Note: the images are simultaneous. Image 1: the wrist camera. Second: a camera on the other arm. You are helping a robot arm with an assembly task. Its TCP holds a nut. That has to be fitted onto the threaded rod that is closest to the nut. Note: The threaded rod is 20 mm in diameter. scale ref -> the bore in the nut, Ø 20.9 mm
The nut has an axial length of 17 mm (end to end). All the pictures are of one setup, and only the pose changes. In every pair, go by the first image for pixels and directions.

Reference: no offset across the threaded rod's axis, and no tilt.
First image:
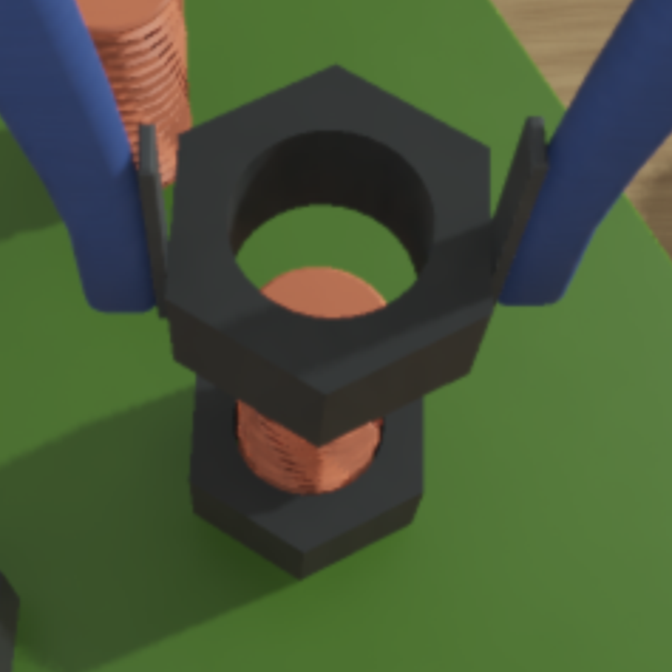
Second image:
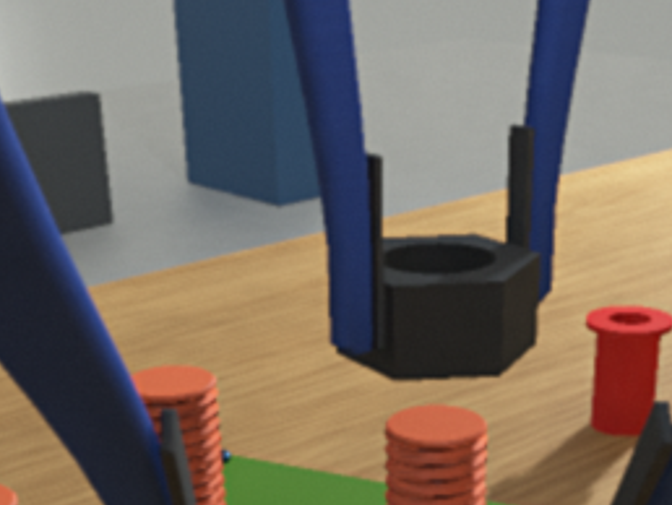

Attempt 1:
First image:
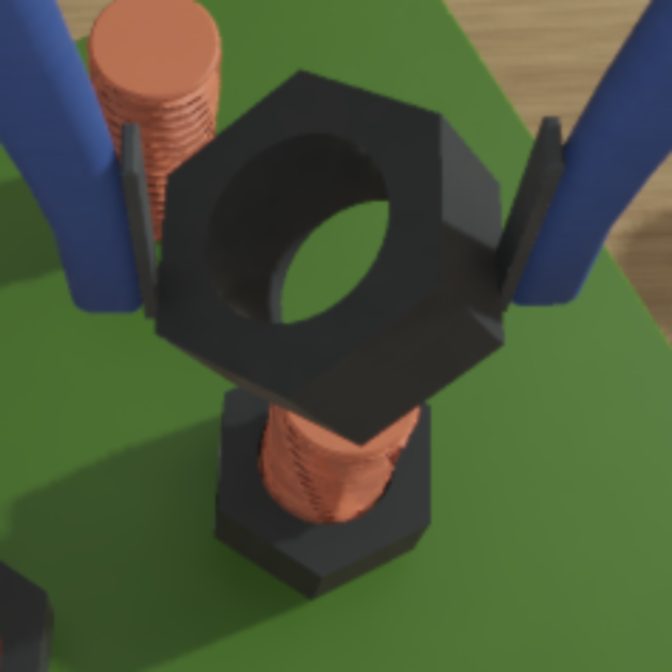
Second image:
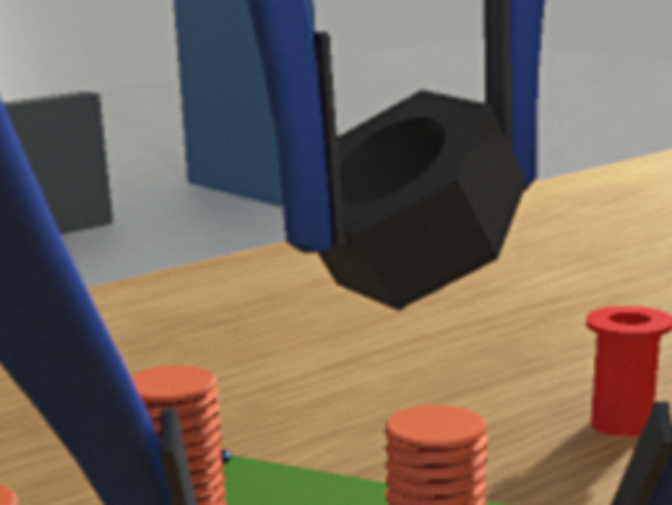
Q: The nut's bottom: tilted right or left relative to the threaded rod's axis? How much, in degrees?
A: 31 degrees right
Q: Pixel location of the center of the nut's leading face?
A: x=365, y=287
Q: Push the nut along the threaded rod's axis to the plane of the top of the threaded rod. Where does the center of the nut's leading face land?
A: x=330, y=396
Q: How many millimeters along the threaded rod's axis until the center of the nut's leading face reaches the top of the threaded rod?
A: 36 mm

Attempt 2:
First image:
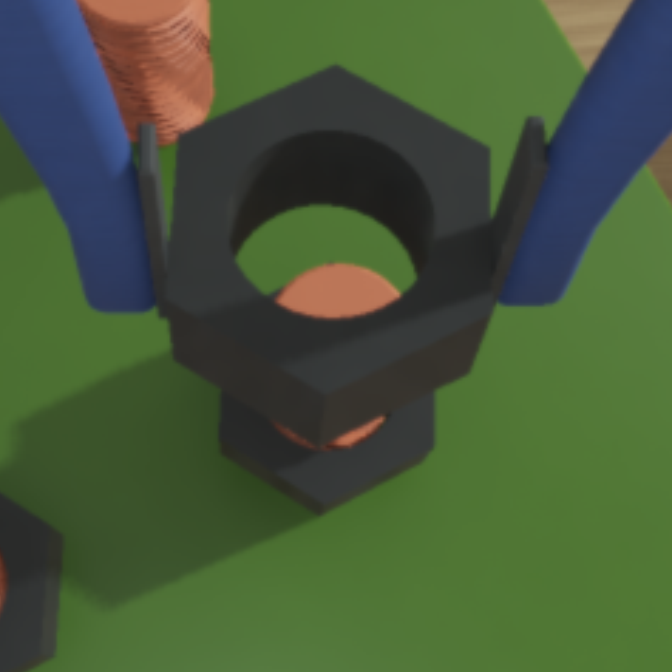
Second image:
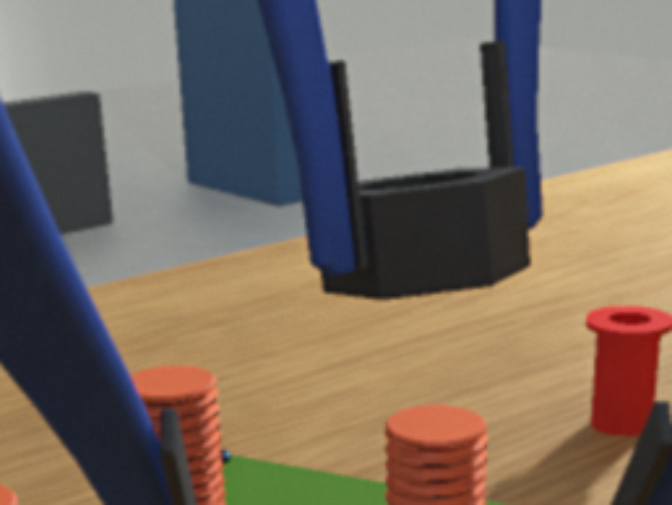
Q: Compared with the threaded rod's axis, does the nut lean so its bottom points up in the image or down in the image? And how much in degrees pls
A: 9 degrees down
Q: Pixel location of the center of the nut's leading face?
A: x=323, y=289
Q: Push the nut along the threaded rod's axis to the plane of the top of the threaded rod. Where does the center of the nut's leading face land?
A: x=313, y=345
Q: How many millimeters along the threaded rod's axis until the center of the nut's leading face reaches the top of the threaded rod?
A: 28 mm
